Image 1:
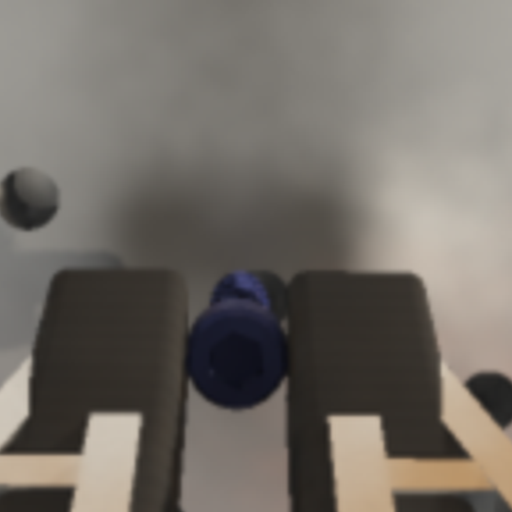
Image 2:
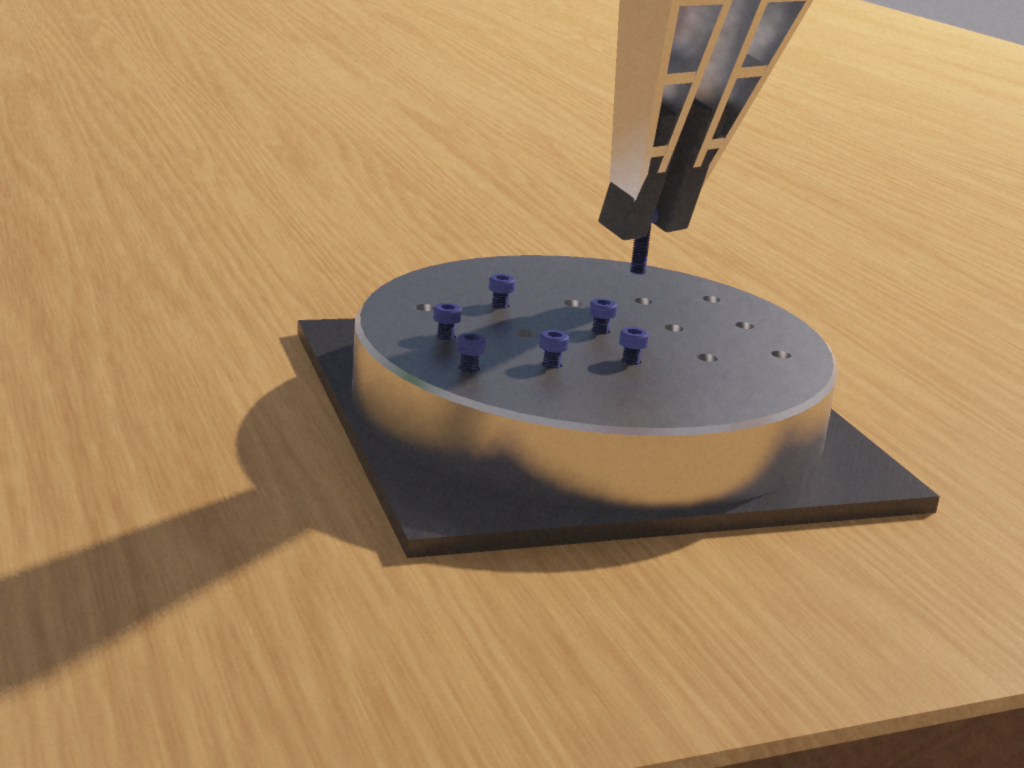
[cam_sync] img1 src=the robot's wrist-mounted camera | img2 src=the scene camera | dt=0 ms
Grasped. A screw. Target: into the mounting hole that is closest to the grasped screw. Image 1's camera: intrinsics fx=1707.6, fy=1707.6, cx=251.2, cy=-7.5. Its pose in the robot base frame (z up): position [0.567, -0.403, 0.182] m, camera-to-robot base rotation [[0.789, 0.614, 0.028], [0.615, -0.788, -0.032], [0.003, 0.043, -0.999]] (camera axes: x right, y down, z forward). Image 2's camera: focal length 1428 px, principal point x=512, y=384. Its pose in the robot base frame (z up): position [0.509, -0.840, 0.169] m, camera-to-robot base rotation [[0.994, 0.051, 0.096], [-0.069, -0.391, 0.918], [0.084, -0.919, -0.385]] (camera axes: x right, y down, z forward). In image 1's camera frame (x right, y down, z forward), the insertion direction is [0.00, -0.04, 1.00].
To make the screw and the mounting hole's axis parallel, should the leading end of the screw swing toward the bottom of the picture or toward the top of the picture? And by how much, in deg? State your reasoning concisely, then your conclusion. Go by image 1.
Leading end at x=239, y=299
20 mm back along its center line: x=236, y=359
If it were straight, that would be at x=237, y=359
The difference has a component of 0.0 px toward the top of the picture
At about 13.27 px/mm, that's 0.0 / 13.27 = 0.0 mm
Its tail end leans asin(0.0 / 20) = 0° that way
Answer: 0°
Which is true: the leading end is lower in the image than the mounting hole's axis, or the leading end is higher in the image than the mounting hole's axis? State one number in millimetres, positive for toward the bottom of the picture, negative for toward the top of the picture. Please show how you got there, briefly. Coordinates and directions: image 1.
Leading end at x=239, y=299, mounting hole at x=259, y=300
Gap along the axis ≈ 9.0 mm
Pushed straight in, it lands at x=239, y=278
Its miss has a component of 22.8 px toward the top of the picture
Scale that way ≈ 10.83 px/mm
Offset = 22.8 / 10.83 = 2.1 mm
Answer: -2.1
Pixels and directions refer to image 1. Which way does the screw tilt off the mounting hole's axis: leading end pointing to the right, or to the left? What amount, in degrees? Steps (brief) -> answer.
Leading end at x=239, y=299
20 mm back along its center line: x=236, y=359
If it were straight, that would be at x=237, y=359
The difference has a component of 1.3 px to the left
At about 13.41 px/mm, that's 1.3 / 13.41 = 0.1 mm
Its tail end leans asin(0.1 / 20) = 0° that way
Answer: 0°
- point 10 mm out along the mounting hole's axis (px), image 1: x=259, y=326
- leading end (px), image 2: x=637, y=272
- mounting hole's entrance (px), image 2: x=643, y=301
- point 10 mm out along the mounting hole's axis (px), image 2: x=647, y=270
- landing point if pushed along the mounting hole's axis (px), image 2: x=634, y=300
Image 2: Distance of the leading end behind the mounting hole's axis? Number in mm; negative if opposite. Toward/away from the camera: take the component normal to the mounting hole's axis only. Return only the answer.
0.0
